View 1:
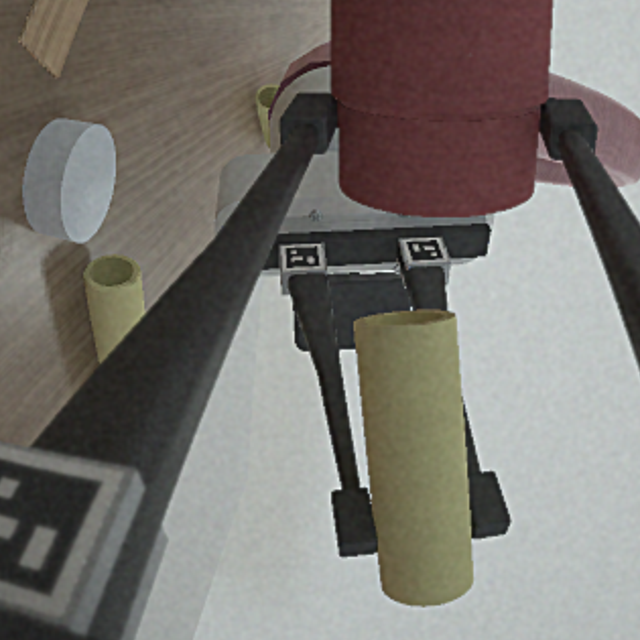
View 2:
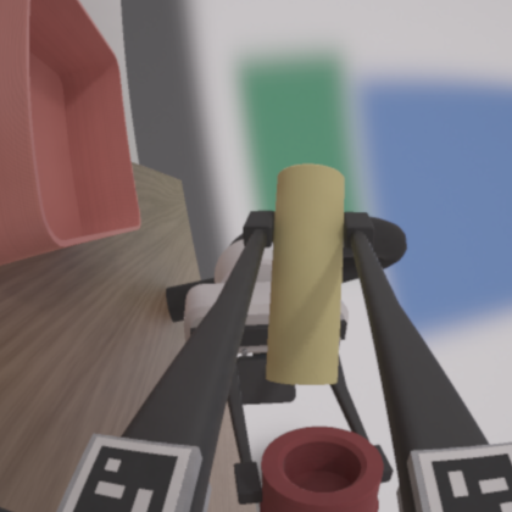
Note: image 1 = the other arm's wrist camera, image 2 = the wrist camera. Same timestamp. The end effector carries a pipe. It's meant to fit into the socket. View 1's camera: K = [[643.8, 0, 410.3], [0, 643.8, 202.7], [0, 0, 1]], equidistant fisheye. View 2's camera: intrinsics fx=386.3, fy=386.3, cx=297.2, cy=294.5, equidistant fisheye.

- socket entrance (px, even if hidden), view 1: x=436, y=182
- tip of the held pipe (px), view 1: x=404, y=318
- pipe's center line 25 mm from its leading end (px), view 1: x=413, y=416
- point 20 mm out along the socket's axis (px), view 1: x=434, y=259
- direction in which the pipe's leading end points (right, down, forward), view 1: [-0.08, -1.00, 0.02]
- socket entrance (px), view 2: x=322, y=461
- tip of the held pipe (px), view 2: x=301, y=379
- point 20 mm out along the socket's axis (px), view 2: x=325, y=419
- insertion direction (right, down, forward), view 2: [-0.02, 0.96, 0.29]
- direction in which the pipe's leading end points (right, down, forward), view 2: [-0.05, 1.00, -0.08]
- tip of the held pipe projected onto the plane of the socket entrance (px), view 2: x=299, y=448
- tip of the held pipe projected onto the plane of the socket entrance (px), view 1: x=406, y=194
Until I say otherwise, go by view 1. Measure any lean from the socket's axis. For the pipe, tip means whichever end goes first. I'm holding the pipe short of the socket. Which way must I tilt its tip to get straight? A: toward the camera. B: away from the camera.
A
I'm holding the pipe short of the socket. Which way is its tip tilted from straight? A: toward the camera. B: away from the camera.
B
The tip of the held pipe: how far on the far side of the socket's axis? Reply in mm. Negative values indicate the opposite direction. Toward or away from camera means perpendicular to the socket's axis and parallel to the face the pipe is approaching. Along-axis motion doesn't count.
-9.1
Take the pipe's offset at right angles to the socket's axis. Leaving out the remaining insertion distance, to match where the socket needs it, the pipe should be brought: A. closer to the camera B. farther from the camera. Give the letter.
B
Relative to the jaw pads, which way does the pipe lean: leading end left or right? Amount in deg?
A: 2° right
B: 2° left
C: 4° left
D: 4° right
B
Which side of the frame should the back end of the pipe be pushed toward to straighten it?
Left
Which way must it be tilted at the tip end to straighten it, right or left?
right
